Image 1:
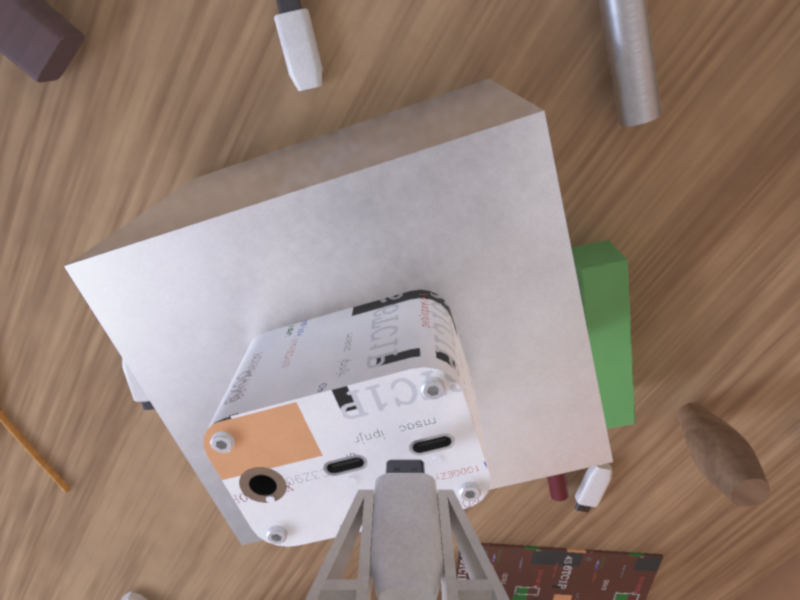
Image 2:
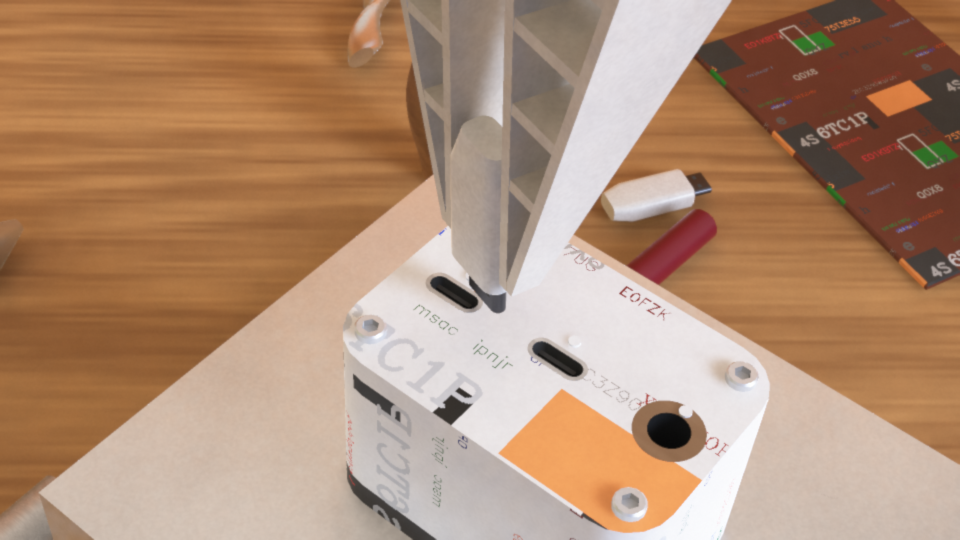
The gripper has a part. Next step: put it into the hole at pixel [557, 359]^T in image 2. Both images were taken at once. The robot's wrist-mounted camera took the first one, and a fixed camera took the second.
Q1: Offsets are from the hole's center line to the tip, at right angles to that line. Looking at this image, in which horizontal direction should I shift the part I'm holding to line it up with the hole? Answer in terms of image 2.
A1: To the right.
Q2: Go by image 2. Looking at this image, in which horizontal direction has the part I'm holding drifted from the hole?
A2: To the left.
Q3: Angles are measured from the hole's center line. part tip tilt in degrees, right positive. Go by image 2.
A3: 3
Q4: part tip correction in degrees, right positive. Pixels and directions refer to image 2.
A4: -3
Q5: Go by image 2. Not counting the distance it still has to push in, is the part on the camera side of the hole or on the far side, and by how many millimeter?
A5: On the far side, 8 mm.
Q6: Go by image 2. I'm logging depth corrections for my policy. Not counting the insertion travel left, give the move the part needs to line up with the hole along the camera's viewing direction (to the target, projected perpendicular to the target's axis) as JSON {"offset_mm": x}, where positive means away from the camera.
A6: {"offset_mm": -8}
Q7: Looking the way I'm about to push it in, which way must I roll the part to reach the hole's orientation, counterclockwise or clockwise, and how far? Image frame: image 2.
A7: Counterclockwise, 18°.
